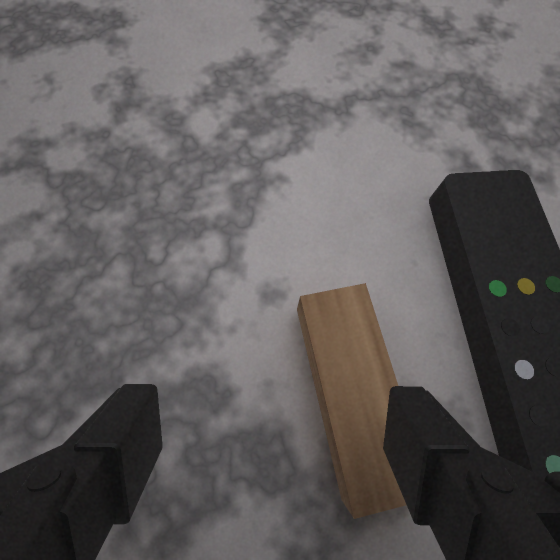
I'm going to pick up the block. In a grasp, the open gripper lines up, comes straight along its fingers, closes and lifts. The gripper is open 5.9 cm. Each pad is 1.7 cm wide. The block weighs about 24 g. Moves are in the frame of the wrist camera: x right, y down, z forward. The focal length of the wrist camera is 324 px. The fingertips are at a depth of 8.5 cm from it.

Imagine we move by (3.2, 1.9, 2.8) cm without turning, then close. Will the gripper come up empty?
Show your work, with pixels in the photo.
Open fingertips: (281, 437) and (449, 438)
Their height above the table: 1.5 cm
Way in: clear.
The fingers overlap it by 1.2 cm from their tips.
Width at the pads: 3.0 cm
Once gripped, the pads press on it head-on.
Weight: about 24 g
Center of mass: (354, 387)
The pads can hold that.
Answer: No

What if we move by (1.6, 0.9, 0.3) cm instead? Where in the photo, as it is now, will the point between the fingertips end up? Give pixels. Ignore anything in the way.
(331, 447)

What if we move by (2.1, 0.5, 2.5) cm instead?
(337, 400)

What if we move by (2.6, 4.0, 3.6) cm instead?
(345, 484)

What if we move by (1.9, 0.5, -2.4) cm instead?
(371, 499)

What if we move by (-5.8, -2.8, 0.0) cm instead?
(53, 310)

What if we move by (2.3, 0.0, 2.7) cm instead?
(343, 385)

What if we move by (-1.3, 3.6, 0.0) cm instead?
(225, 555)
